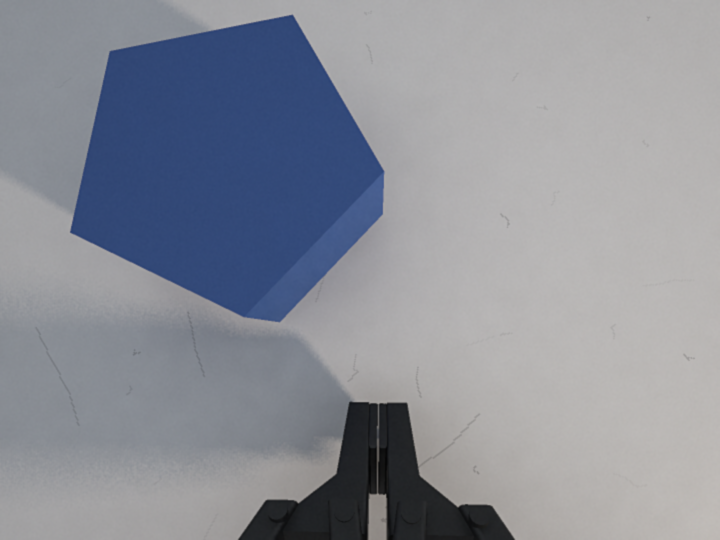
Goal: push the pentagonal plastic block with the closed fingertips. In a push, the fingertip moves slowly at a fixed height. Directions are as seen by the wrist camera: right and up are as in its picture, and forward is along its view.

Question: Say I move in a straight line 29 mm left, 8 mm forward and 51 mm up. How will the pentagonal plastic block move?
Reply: It slides along with almost no turn.

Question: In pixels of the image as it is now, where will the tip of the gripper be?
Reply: [286, 259]

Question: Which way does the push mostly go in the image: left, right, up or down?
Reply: up

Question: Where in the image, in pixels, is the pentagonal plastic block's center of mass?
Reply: [242, 180]
